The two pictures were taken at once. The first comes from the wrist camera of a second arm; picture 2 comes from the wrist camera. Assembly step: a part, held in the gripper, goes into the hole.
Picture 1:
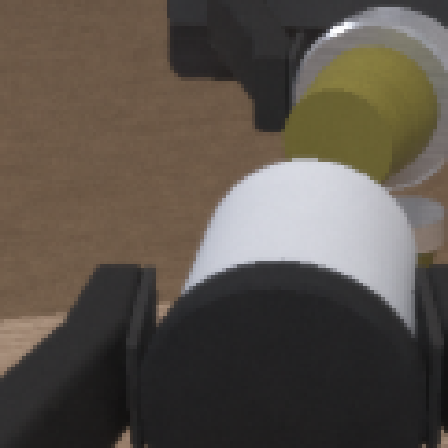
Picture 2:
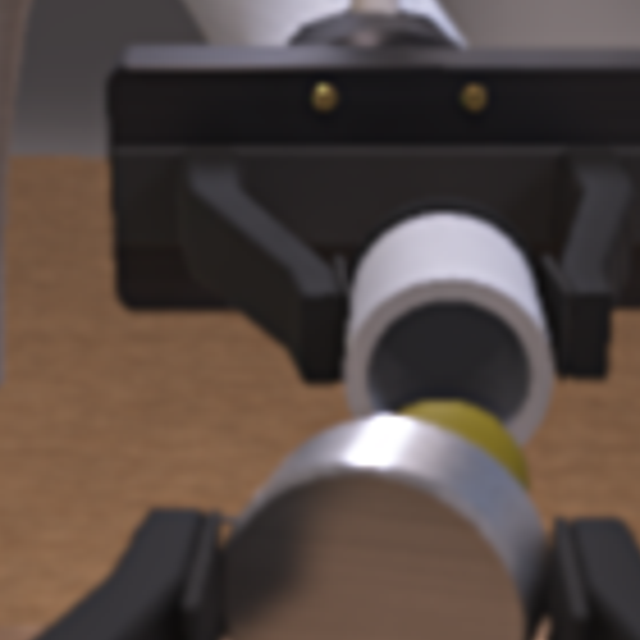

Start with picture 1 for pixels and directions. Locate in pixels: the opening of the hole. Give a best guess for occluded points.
[310, 259]
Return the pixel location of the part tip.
[337, 145]
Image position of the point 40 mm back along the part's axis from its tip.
[393, 90]
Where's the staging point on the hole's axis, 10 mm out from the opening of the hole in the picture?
[315, 234]
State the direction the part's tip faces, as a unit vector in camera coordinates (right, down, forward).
[-0.33, 0.35, -0.87]
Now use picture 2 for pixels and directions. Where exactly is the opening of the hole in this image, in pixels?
[448, 378]
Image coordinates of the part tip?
[448, 478]
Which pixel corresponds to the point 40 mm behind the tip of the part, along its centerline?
[369, 615]
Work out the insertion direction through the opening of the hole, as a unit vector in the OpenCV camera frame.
[0.02, -0.40, 0.92]
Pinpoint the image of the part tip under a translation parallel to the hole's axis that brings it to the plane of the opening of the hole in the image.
[440, 362]
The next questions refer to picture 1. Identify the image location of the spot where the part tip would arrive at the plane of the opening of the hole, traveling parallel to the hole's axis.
[318, 243]
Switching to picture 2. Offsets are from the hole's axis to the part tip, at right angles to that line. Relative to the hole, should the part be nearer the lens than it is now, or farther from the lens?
Farther
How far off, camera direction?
2.9 mm too close to the camera.
